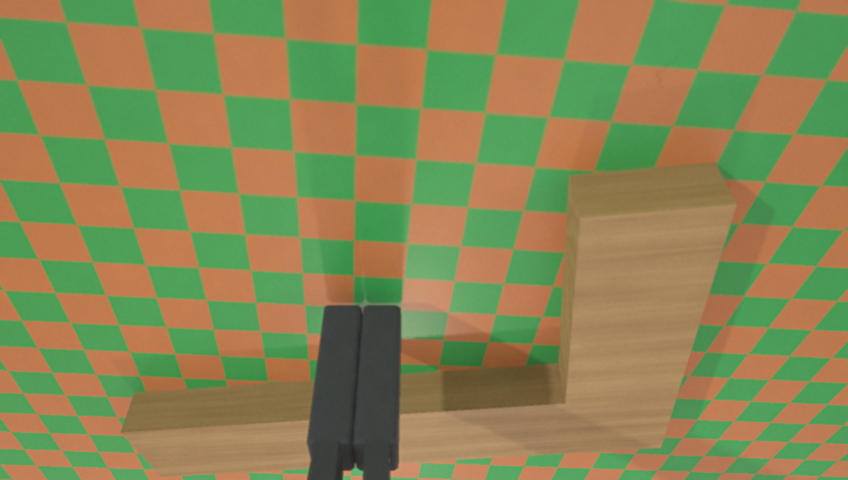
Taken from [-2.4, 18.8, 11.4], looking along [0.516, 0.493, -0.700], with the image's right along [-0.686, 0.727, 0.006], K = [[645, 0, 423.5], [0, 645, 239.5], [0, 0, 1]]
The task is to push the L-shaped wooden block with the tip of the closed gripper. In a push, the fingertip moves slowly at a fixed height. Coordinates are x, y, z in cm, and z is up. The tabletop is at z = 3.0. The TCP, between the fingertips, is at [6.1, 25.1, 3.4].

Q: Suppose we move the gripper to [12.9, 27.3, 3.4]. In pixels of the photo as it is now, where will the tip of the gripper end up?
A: [265, 465]

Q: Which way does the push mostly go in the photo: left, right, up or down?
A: down

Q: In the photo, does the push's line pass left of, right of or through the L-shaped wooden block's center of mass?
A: Left of it

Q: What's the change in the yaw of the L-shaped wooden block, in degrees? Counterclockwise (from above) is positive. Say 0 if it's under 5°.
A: 25
